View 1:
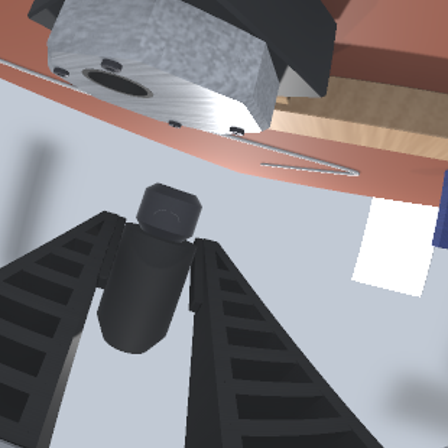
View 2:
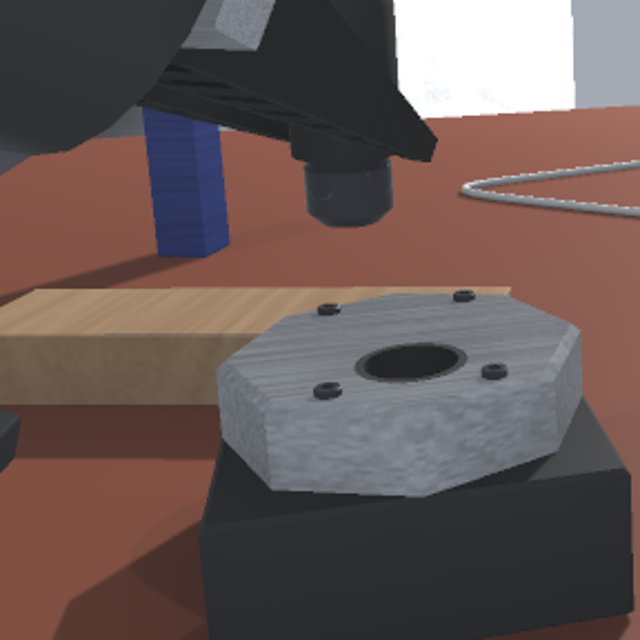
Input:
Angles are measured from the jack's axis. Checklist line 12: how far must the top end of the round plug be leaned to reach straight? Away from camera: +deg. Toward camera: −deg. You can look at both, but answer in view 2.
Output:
3.3°

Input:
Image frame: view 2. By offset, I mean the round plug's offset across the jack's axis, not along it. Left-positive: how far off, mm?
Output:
9.4 mm

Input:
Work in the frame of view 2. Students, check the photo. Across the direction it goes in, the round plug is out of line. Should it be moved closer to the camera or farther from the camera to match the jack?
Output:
Closer
